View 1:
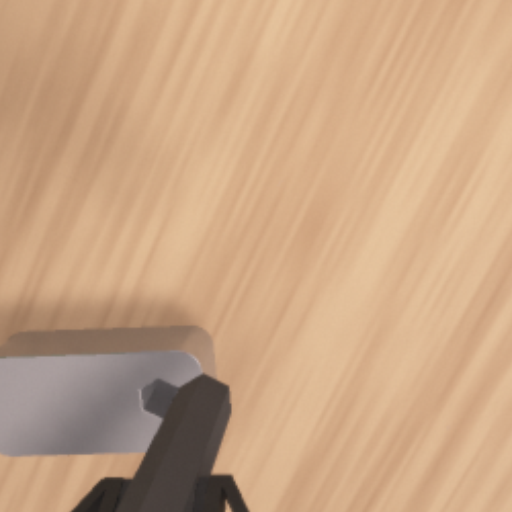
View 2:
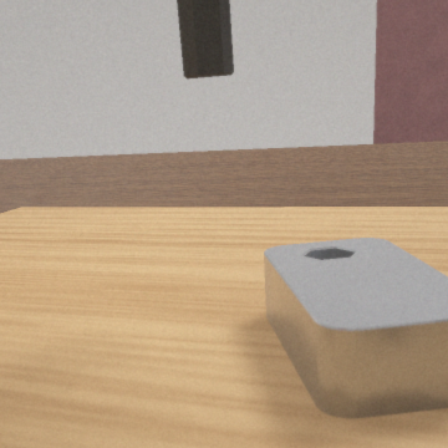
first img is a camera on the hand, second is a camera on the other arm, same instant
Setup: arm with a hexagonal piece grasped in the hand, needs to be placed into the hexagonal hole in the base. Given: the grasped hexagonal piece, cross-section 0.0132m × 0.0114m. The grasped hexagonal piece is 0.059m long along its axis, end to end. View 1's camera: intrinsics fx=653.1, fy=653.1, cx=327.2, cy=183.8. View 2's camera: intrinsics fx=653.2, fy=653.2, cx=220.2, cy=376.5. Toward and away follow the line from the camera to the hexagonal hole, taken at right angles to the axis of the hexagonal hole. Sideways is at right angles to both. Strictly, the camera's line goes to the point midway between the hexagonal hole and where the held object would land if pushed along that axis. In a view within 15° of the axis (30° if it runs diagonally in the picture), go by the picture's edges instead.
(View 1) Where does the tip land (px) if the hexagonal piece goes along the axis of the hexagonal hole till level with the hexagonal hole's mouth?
[236, 319]

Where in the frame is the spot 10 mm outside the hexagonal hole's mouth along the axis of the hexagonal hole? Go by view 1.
[150, 418]

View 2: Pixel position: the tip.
[209, 77]

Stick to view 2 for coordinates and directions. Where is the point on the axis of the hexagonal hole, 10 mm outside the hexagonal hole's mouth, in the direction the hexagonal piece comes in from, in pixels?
[329, 212]

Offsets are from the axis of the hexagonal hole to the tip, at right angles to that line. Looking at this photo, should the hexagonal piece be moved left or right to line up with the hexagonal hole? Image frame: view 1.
It should be moved left.

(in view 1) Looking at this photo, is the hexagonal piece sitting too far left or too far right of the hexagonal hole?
It's sitting too far right.

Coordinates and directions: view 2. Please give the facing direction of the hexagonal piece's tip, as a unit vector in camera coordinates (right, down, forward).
[0.08, 0.90, 0.42]

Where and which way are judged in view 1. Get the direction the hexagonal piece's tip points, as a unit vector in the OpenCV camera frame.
[0.04, -0.21, 0.98]

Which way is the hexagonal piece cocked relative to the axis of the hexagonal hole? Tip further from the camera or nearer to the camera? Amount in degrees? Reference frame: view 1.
0 deg

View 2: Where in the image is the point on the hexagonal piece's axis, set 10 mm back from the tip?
[205, 33]

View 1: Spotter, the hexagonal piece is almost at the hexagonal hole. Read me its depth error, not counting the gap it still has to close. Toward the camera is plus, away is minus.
+33.9 mm

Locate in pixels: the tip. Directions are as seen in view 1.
[206, 398]

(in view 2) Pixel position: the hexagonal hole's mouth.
[329, 252]

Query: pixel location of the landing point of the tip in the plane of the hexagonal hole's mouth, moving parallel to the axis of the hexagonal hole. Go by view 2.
[220, 241]

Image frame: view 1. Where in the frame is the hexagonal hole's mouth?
[160, 399]
